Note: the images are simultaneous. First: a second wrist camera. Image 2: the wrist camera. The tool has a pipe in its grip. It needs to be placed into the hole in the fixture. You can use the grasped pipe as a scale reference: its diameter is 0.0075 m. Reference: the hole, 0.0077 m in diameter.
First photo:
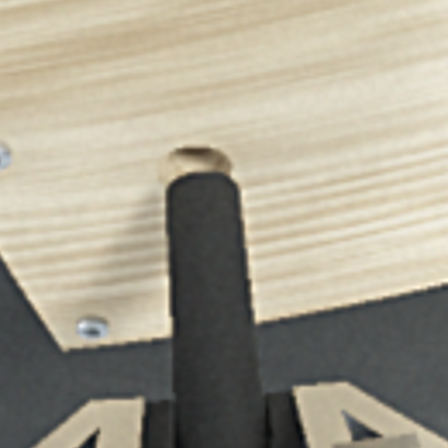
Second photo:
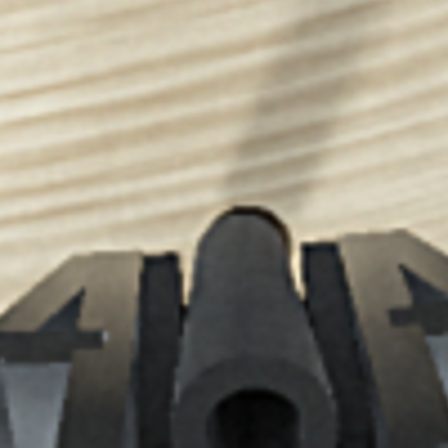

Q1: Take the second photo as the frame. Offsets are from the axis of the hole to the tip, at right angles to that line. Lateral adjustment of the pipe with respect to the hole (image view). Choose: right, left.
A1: Right
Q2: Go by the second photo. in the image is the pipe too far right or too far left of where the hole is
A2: too far left
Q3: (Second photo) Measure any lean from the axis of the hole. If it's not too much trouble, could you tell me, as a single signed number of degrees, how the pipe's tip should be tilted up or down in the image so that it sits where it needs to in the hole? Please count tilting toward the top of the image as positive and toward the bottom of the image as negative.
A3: -4°
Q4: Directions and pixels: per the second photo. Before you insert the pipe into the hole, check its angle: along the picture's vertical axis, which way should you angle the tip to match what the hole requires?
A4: Down
